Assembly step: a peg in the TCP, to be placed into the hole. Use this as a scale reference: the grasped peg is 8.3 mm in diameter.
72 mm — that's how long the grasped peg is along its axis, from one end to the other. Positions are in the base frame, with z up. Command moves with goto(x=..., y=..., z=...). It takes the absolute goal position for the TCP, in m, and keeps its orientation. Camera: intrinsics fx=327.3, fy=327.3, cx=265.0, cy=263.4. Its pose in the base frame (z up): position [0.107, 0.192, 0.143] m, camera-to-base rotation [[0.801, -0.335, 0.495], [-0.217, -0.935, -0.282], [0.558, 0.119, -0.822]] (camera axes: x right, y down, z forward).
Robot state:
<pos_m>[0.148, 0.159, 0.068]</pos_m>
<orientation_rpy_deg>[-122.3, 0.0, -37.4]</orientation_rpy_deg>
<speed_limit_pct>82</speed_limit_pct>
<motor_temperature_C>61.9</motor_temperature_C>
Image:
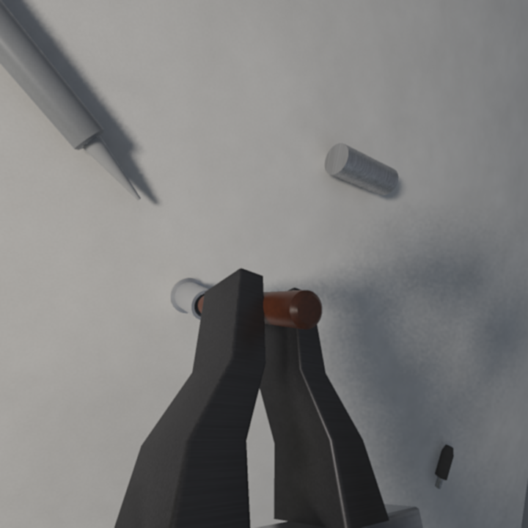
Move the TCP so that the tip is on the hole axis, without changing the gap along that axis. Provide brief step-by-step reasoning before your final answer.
Now at [0.148, 0.159, 0.068]
Move by [0.003, -0.004, 0.000]
x: 0.148 + 0.003 = 0.151
y: 0.159 - 0.004 = 0.155
z: 0.068 + 0.000 = 0.068
Final answer: goto(x=0.151, y=0.155, z=0.068)
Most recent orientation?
[-122.3, 0.0, -37.4]
